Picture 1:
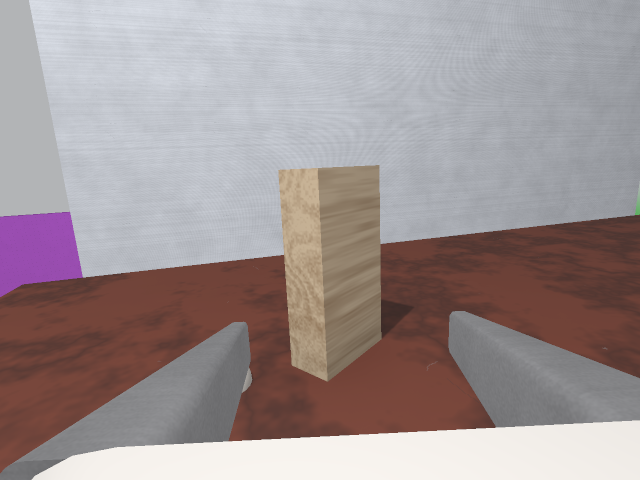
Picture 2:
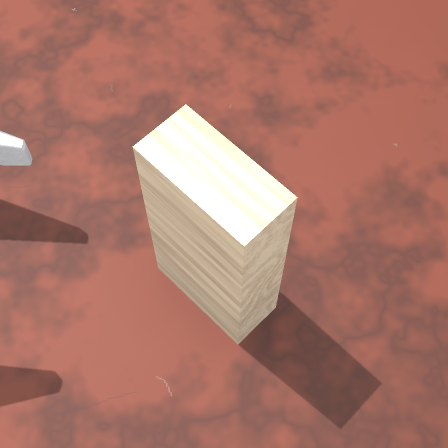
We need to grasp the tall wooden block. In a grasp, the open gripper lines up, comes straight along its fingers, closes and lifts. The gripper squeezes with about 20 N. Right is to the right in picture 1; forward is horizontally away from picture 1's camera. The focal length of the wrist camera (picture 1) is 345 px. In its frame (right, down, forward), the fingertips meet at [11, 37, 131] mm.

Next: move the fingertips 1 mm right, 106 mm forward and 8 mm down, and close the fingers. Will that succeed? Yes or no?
Yes

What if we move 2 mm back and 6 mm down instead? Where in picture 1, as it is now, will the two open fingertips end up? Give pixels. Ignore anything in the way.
[249, 358] and [450, 348]

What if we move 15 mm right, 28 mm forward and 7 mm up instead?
[293, 295] and [460, 287]

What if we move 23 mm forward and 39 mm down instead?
[266, 393] and [428, 385]

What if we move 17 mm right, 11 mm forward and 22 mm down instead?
[299, 375] and [478, 366]

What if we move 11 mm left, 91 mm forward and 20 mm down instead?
[263, 300] and [379, 295]

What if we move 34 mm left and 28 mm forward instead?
[186, 315] and [351, 306]

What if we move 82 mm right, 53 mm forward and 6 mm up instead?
[423, 274] and [568, 267]

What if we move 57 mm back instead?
[197, 468] and [543, 451]
